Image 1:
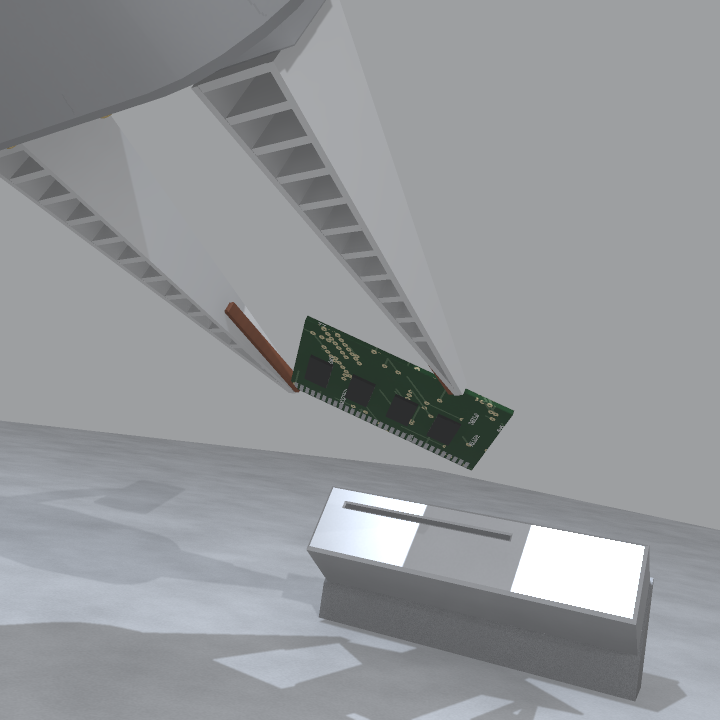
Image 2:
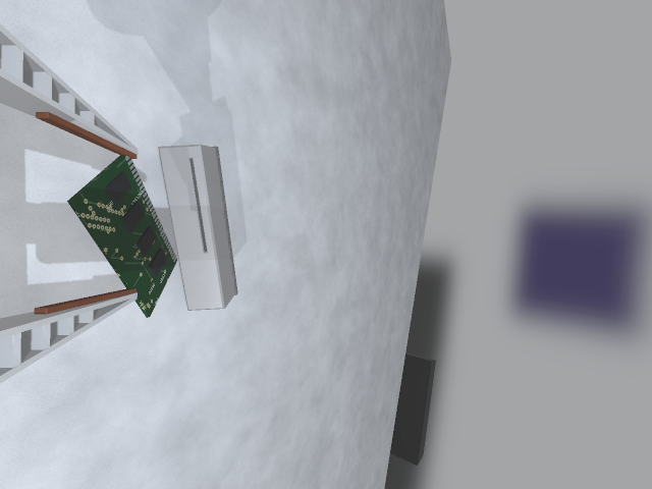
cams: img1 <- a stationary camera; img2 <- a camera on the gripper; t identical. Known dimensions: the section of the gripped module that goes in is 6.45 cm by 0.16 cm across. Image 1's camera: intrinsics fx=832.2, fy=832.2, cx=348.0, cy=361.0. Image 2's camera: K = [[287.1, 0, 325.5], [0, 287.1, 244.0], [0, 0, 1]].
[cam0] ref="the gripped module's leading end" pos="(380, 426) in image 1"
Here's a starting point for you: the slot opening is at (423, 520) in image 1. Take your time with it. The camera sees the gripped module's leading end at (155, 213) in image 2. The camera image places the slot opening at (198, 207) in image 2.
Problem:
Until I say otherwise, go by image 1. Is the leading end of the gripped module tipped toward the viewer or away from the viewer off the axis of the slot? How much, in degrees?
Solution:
Away, 17°

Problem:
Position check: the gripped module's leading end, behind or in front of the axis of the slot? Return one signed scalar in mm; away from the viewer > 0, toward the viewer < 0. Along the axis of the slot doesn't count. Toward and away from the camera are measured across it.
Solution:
4.0

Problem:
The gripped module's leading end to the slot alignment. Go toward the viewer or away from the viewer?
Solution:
Toward

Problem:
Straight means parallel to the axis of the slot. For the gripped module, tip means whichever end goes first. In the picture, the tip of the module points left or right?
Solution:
left

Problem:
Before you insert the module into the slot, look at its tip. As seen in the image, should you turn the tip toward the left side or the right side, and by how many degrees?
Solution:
The right side, 22 degrees

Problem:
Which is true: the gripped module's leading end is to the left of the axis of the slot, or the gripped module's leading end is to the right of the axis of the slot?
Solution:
Left

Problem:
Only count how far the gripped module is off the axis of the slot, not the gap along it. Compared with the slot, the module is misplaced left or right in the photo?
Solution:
Left

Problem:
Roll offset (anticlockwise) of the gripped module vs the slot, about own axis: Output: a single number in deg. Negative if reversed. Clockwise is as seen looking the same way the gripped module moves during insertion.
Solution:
-3

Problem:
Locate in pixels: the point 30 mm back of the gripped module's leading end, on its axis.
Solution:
(401, 380)

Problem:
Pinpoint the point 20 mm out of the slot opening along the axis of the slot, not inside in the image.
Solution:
(412, 492)

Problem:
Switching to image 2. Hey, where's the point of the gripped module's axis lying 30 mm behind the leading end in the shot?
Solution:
(126, 254)

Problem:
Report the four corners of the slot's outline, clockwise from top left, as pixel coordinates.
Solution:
(189, 160), (192, 159), (206, 250), (203, 251)

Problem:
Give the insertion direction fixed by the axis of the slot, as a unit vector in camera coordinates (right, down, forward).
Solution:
[-0.01, -0.24, 0.97]

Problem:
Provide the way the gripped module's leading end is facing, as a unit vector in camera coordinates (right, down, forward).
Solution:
[-0.05, -0.66, 0.75]

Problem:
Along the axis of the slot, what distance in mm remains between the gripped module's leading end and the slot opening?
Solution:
56.8 mm

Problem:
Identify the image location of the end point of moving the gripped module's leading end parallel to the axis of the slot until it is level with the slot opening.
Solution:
(201, 202)

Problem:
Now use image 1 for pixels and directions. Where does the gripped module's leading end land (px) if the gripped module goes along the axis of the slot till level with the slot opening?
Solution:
(418, 512)
